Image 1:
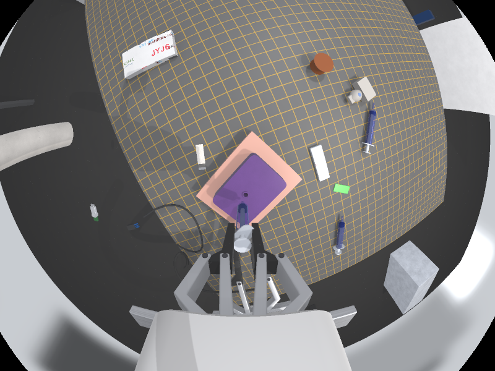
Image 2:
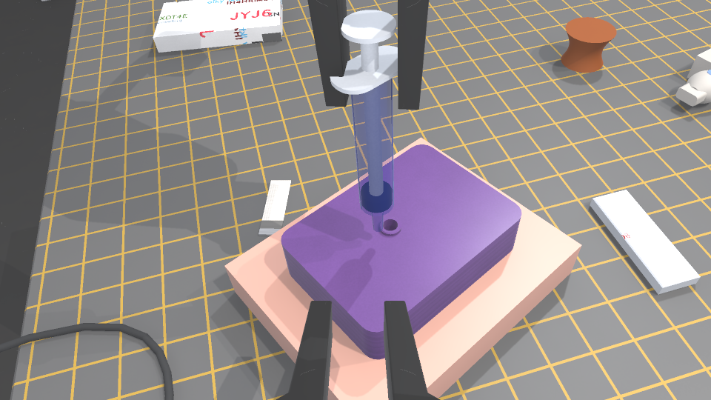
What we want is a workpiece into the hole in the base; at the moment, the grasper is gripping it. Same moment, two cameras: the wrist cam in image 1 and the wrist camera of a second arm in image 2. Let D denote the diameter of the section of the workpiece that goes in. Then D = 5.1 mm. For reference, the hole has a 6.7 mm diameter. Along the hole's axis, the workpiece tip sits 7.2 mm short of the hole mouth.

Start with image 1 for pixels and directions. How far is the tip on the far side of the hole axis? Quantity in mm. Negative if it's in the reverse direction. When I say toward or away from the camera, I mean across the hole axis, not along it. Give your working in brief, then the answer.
Image 1: tip at [242, 202], hole at [245, 194]
Image 2: tip at [378, 228], hole at [390, 224]
Let g be the gap along the axis, d the offset away from image 1's camera, and s the offset to the right in image 1
s ≈ -4.4 mm
In image 1 it looks 10.0 mm out along the axis: 0.37 g + 0.93 d + 0.02 s = 10.0
In image 2 it looks -1.3 mm out along the axis: 0.63 g - 0.77 d - 0.08 s = -1.3
Solving: g = 7.2 mm, d = 8.0 mm
Final answer: 8.0
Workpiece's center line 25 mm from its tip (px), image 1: [242, 210]
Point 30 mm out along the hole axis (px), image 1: [246, 203]
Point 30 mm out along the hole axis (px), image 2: [389, 177]
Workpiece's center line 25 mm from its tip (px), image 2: [376, 187]
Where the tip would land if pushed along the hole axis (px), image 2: [378, 238]
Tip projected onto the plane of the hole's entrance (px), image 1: [242, 200]
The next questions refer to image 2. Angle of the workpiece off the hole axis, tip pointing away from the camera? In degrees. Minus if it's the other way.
0
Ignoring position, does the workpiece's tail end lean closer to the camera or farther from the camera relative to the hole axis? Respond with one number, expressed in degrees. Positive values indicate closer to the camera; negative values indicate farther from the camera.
0
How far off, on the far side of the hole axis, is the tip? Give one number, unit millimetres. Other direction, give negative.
-7.5
